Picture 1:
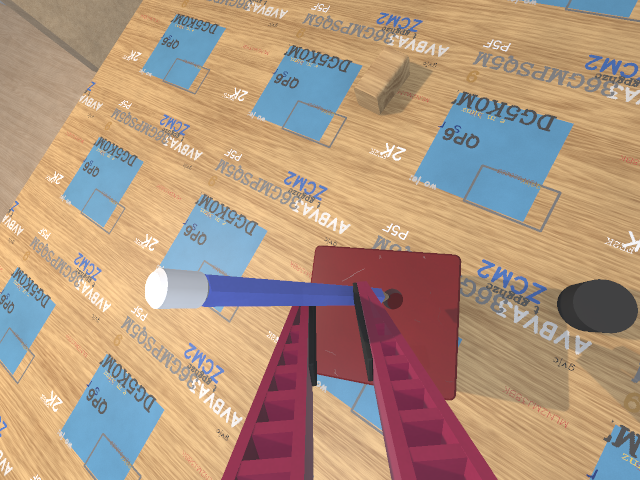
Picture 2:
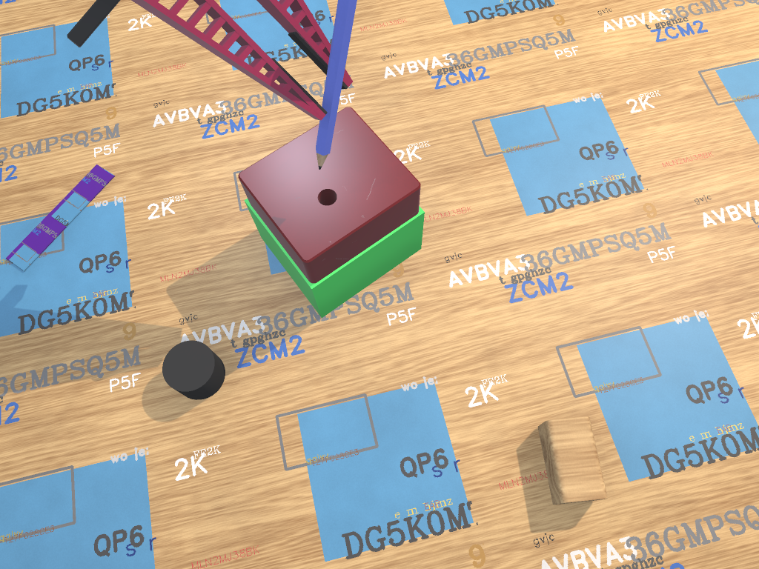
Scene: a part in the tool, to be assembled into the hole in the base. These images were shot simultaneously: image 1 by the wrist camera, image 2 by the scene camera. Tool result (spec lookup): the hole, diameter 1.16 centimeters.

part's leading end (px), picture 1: x=389, y=296
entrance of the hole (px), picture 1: x=392, y=298
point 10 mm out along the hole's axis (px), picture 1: x=391, y=297
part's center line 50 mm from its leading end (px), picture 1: x=329, y=294
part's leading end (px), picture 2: x=319, y=169
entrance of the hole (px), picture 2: x=327, y=197
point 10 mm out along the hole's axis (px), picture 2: x=325, y=188
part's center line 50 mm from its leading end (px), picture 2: x=332, y=91
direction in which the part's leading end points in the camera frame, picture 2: [-0.20, 0.61, 0.77]
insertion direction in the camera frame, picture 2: [0.03, 0.38, 0.92]
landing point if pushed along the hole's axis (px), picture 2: x=325, y=197
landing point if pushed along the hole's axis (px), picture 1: x=394, y=300

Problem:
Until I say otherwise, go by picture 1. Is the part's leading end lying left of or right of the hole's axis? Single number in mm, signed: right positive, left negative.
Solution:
+0.8

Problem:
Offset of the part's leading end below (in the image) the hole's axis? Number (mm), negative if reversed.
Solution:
+0.8

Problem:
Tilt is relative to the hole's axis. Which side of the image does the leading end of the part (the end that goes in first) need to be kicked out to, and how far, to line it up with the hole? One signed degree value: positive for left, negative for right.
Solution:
20°

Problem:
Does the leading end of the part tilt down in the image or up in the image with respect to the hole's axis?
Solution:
up

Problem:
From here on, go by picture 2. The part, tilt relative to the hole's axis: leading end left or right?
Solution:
left
